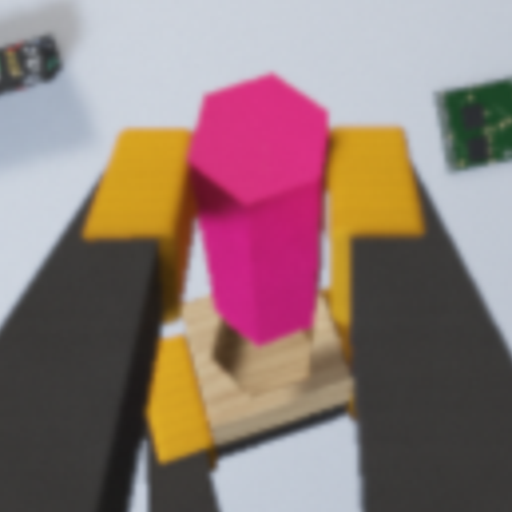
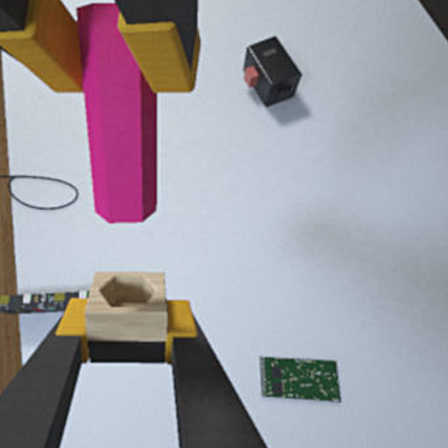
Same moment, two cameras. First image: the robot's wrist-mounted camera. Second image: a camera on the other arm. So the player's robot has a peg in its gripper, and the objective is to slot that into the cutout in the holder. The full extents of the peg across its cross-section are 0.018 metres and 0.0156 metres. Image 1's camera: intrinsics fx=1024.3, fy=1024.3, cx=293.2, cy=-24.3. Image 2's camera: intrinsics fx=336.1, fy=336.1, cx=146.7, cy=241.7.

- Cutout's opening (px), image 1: (264, 340)
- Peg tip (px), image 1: (268, 289)
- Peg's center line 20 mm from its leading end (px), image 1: (265, 236)
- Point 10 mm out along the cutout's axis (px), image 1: (264, 320)
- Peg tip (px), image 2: (126, 211)
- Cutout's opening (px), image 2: (128, 289)
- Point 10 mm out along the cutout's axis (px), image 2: (127, 265)
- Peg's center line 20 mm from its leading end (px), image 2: (122, 140)
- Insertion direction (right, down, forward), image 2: [-0.01, 0.88, 0.48]
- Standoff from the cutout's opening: 30.0 mm
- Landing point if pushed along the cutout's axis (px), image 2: (127, 294)
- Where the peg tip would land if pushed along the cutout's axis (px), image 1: (269, 354)
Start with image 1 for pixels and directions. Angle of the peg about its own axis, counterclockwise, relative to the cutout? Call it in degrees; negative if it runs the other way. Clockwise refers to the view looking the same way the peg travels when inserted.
+3.0
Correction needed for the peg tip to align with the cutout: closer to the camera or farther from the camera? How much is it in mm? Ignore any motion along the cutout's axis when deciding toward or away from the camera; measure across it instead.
2.5 mm farther
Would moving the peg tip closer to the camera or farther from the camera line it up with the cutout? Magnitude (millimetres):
2.5 mm farther
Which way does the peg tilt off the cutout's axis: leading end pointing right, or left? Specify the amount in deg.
1.1° right
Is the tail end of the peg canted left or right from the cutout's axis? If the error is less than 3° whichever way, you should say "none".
none
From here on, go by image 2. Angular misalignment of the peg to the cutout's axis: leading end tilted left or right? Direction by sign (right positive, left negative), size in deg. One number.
+1.1
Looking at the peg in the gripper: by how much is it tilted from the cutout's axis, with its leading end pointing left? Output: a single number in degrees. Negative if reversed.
-1.1
